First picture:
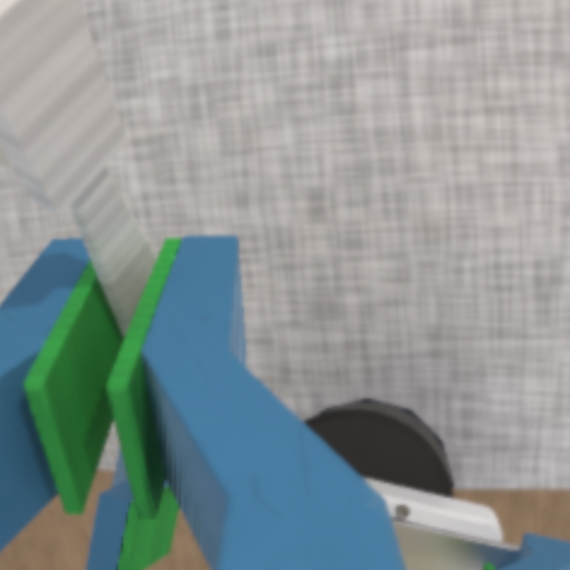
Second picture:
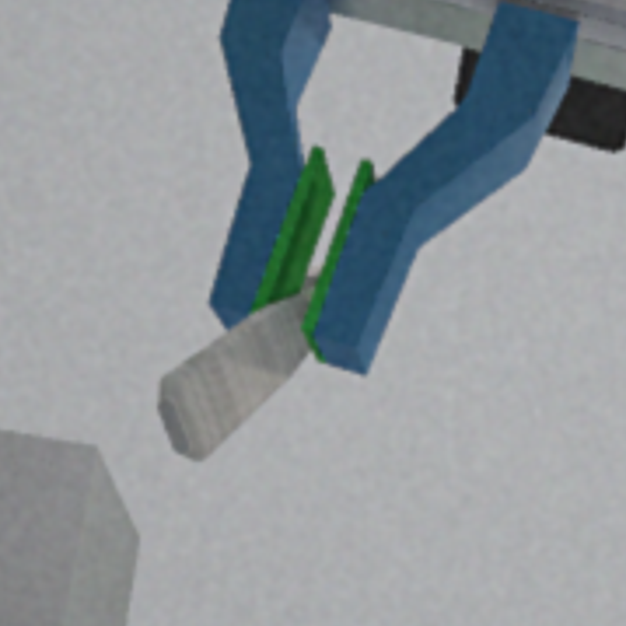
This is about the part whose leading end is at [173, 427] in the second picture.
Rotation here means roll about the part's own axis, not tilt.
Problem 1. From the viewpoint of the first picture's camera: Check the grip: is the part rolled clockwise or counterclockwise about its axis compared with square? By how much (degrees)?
32 degrees clockwise
